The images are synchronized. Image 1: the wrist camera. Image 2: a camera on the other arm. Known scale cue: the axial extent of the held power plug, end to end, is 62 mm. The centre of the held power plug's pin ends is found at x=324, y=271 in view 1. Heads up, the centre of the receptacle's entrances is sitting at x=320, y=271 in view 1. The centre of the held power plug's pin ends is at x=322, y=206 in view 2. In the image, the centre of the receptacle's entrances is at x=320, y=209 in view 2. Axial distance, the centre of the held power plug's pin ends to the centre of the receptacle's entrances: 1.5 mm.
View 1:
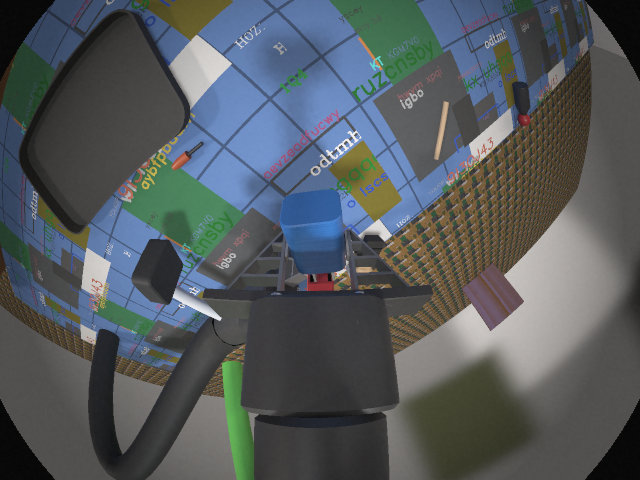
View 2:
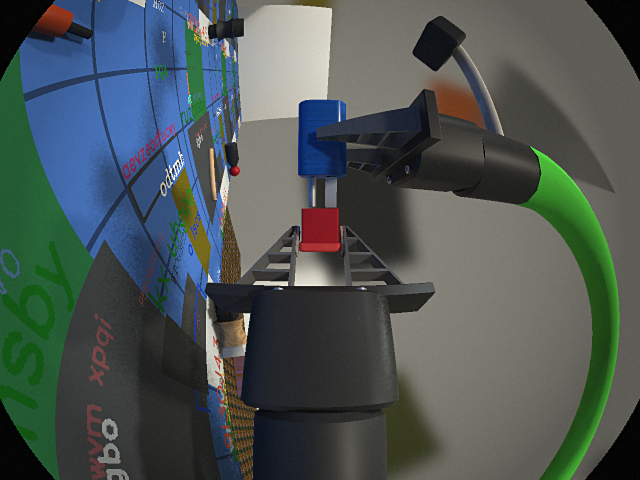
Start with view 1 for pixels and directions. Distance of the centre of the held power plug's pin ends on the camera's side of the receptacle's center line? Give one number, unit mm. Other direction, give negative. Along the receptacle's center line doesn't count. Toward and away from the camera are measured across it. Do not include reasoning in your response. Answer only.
1
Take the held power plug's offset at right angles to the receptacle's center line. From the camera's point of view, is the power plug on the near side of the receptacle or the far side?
The near side.
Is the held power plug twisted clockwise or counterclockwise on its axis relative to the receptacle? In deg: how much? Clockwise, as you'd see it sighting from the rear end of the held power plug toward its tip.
0°
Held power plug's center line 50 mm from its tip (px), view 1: x=313, y=222
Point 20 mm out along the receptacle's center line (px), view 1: x=320, y=254
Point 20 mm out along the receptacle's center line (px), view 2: x=320, y=176
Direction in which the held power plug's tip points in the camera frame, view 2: [0.00, 0.98, 0.22]
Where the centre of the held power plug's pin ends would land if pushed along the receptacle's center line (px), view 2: x=322, y=209
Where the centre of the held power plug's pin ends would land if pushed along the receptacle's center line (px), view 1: x=324, y=272
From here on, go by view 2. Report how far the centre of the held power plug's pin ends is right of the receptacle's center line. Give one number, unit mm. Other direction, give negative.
1
